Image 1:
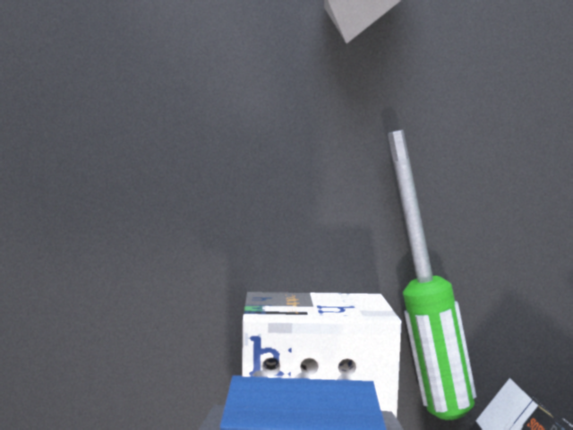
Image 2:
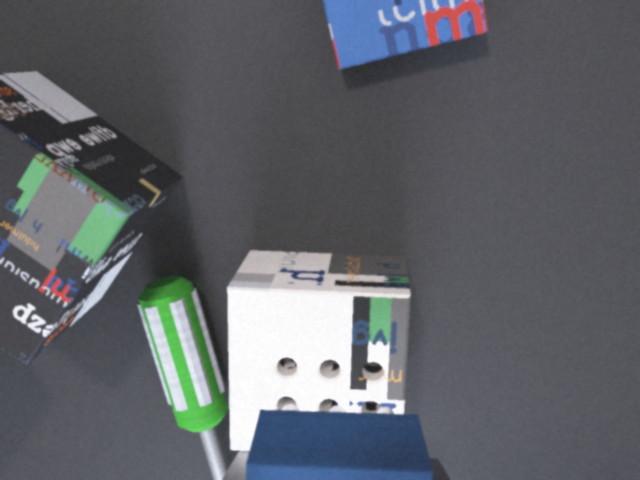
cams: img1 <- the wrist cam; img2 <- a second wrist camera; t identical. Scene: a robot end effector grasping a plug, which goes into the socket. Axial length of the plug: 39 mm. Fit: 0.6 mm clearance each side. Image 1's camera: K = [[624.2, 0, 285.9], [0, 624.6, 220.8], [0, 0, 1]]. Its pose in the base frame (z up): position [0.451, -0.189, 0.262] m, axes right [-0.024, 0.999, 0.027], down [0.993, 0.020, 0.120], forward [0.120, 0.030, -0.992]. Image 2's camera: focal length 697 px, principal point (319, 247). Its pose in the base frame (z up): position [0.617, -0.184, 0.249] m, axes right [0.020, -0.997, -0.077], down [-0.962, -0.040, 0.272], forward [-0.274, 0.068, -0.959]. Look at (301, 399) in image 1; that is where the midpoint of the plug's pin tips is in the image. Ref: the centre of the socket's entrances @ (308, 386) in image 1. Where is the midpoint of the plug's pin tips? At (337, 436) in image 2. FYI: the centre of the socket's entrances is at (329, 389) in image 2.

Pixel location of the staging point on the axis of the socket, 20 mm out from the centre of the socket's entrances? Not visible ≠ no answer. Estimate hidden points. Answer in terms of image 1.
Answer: (313, 413)

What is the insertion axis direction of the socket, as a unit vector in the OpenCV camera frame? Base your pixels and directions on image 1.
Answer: [-0.03, -0.12, 0.99]

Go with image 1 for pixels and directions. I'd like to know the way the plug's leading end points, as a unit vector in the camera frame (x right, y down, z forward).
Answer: [0.02, -0.20, 0.98]

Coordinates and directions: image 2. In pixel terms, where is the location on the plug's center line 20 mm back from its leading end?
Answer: (337, 476)

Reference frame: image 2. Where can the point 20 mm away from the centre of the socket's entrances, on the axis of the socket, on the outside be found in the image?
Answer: (324, 426)

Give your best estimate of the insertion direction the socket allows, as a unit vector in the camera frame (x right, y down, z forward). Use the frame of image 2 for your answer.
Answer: [0.08, -0.27, 0.96]

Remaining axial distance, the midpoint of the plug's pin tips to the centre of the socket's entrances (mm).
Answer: 18.3 mm

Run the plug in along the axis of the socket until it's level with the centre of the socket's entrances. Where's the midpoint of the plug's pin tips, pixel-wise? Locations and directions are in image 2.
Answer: (340, 401)

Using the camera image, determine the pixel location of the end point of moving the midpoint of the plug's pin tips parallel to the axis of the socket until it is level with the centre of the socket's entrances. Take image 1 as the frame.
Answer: (298, 375)

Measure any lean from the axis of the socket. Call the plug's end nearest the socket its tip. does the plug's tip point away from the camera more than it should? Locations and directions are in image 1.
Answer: no

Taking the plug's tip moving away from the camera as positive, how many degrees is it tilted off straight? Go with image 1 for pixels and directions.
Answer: -4°

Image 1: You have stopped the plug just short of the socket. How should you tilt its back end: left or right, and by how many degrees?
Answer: Right, 4°

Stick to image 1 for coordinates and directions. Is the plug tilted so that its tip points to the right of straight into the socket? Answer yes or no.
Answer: yes

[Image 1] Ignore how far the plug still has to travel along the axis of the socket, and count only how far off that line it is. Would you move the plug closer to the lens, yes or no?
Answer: No

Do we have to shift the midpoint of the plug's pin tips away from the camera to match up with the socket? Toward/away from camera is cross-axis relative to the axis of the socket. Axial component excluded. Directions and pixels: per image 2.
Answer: no

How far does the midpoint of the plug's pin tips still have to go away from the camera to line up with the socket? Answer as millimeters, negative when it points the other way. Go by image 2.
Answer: -3.1
